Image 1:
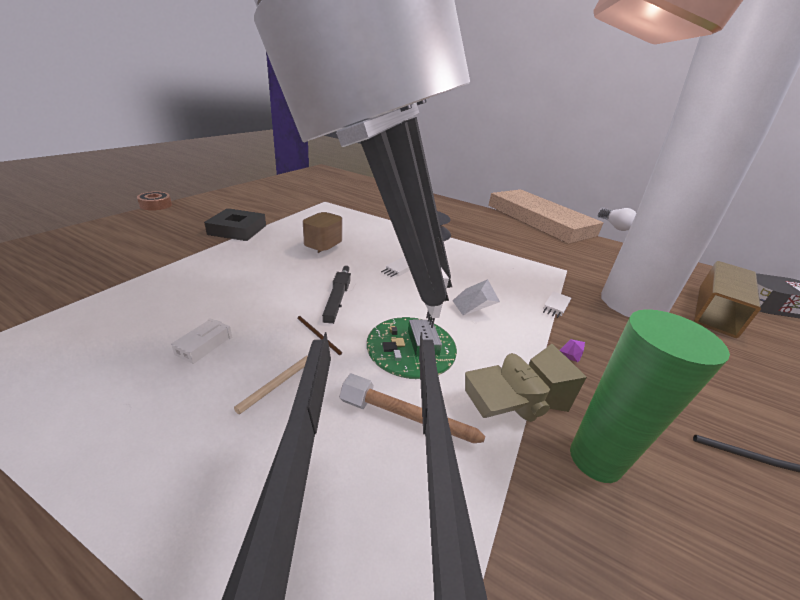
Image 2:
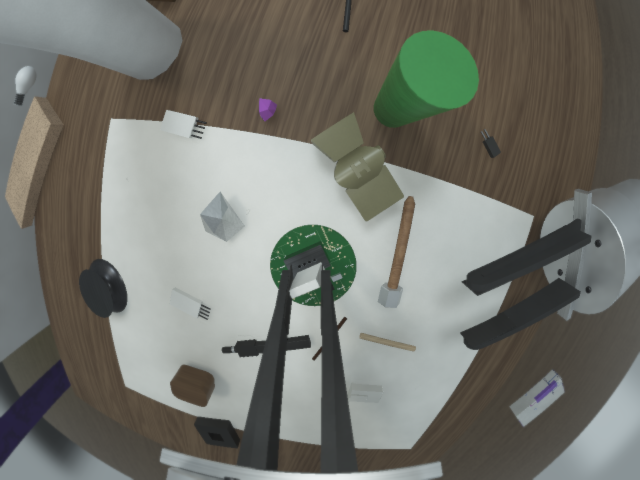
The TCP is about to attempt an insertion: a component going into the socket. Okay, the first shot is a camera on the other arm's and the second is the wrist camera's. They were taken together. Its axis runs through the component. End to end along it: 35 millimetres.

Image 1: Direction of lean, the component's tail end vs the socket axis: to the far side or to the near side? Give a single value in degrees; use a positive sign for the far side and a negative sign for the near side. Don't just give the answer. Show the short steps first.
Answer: Tip at x=429, y=322
10 mm back along its center line: x=432, y=308
If it were straight, that would be at x=431, y=309
The difference has a component of 0.7 px to the far side
At about 0.93 px/mm, that's 0.7 / 0.93 = 0.8 mm
Its tail end leans asin(0.8 / 10) = 5° that way, so its tip points to the near side
=> 5

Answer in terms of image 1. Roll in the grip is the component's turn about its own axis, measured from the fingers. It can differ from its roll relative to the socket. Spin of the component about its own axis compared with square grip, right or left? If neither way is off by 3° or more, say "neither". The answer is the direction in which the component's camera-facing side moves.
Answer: Right

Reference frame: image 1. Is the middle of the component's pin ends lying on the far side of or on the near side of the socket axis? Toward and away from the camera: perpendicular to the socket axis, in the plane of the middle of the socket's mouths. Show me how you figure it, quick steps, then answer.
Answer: Image 1: tip at x=429, y=322, socket at x=424, y=331
Image 2: tip at x=312, y=266, socket at x=307, y=263
Let g be the gap along the axis, d the offset away from image 1's camera, and s the offset to the right in image 1
s ≈ 1.8 mm
In image 1 it looks 5.8 mm out along the axis: 0.79 g + 0.61 d = 5.8
In image 2 it looks 3.7 mm across the axis (right is positive): -0.96 d - 0.28 s = 3.7
Solving: g = 10.7 mm, d = -4.4 mm
=> Near side

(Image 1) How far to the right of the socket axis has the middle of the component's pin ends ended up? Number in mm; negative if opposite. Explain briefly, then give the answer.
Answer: Tip at x=429, y=322, socket at x=424, y=331
Gap along the axis ≈ 10.7 mm
Pushed straight in, it lands at x=427, y=336
Its miss has a component of 2.8 px right
Scale that way ≈ 1.58 px/mm
Offset = 2.8 / 1.58 = 1.8 mm
=> 1.8

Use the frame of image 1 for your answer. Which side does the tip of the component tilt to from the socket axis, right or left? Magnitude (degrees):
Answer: Left, 3°
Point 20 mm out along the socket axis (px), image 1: x=429, y=305
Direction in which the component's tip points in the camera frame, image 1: [-0.15, 0.86, 0.48]
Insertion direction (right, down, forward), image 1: [-0.10, 0.83, 0.55]
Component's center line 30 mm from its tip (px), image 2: x=305, y=285
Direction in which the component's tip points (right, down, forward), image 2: [0.08, -0.22, 0.97]
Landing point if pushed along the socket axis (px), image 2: x=313, y=260
